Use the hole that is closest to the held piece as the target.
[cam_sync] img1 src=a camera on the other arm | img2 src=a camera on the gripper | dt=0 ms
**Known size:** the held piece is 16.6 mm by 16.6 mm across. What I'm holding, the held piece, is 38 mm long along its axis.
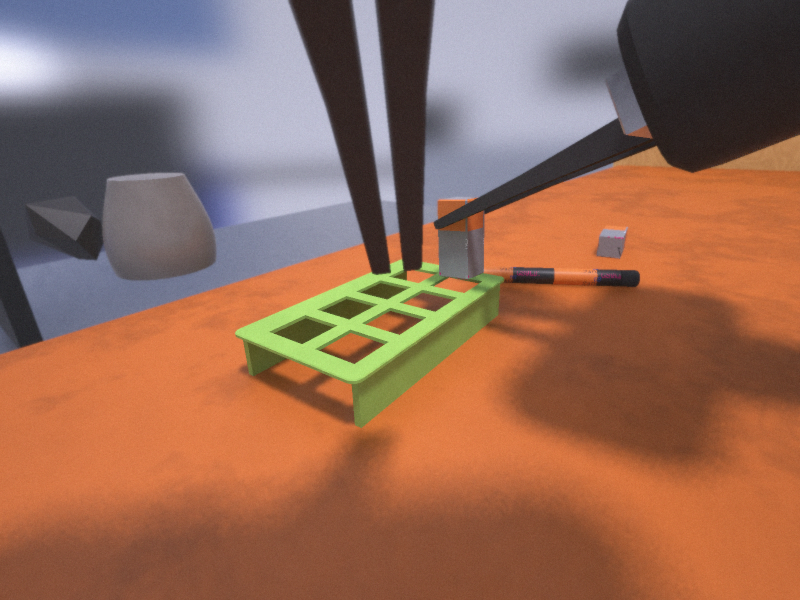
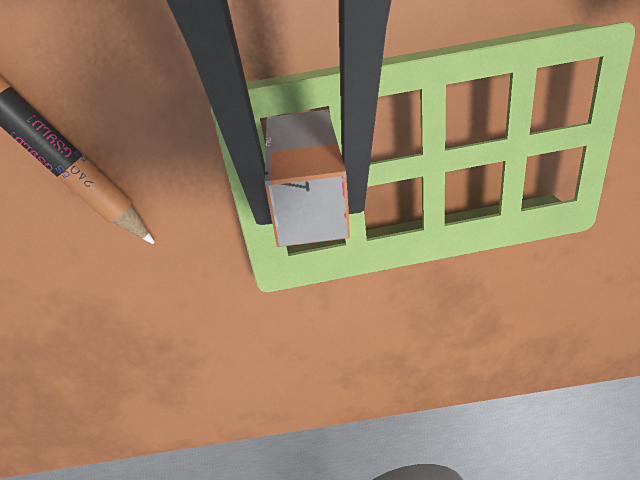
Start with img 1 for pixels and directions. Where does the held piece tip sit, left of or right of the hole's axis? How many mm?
3 mm right
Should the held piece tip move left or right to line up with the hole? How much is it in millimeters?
3 mm left
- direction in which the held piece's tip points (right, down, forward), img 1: [0.05, 0.96, 0.28]
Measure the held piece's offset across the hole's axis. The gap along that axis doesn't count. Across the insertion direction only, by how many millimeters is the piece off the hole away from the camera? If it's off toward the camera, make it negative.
-2 mm
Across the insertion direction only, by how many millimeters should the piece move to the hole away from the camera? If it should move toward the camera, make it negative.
+2 mm
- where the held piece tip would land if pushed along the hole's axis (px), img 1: [461, 284]
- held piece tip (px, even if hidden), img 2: [300, 141]
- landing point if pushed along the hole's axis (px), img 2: [299, 135]
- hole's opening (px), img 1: [456, 283]
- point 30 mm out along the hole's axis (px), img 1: [457, 226]
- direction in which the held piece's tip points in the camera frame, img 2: [-0.07, -0.59, 0.81]
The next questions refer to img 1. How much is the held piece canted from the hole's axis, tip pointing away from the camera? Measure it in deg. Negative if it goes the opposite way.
-5.5
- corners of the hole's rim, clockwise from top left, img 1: [429, 285], [449, 274], [482, 281], [464, 293]
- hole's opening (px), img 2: [300, 145]
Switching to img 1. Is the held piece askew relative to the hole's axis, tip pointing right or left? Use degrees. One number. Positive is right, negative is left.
+2.0
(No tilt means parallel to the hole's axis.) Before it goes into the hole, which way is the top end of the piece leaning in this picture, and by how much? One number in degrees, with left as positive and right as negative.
2.0°
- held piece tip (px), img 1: [461, 275]
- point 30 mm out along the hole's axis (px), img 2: [313, 186]
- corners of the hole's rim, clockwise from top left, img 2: [259, 118], [329, 105], [337, 171], [273, 182]
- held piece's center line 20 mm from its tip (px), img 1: [461, 235]
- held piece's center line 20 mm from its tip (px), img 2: [304, 173]
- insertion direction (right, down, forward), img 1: [0.03, 0.93, 0.38]
